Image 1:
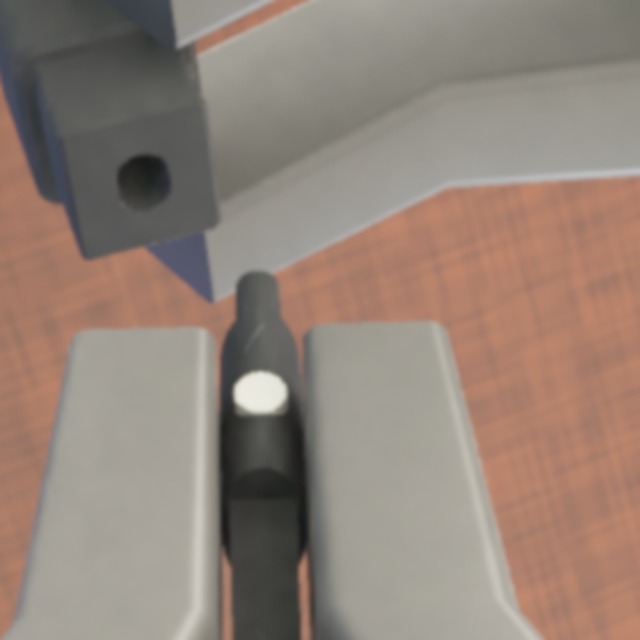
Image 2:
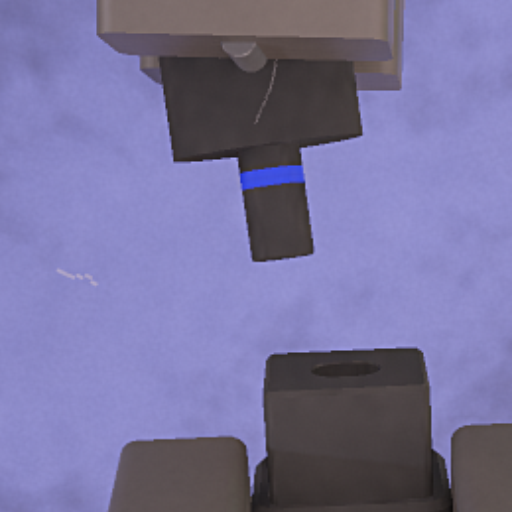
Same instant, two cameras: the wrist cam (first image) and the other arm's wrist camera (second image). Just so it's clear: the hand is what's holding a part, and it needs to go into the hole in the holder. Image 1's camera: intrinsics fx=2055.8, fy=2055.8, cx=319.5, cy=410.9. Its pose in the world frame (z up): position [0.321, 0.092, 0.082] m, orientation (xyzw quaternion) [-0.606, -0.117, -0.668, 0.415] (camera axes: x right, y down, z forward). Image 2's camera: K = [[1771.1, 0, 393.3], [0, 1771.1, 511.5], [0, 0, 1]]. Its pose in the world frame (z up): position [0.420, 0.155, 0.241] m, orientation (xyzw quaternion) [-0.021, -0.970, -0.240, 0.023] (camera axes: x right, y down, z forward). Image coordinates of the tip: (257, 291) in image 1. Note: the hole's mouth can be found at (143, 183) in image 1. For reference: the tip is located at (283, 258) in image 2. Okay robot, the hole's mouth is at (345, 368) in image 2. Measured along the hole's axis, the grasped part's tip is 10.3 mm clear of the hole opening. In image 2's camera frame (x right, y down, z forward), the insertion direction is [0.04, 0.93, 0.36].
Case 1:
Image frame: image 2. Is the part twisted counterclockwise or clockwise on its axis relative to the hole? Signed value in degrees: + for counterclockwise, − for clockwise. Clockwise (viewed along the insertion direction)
-3
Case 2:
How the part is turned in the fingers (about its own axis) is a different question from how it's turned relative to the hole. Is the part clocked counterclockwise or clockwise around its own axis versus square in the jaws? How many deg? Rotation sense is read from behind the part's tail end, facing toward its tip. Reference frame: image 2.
0°
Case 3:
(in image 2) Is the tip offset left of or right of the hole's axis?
left
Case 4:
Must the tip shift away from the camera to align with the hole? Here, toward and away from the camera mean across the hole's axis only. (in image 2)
yes
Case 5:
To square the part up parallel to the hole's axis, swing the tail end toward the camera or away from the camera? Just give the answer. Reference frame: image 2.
toward
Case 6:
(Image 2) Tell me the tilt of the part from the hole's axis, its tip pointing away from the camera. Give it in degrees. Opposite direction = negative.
-16
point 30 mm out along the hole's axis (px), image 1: (255, 454)
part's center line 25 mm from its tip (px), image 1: (265, 568)
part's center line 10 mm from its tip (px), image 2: (264, 120)
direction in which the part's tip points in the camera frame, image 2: [0.13, 0.99, 0.09]
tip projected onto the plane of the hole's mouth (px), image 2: (291, 391)
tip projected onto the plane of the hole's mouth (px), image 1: (220, 208)
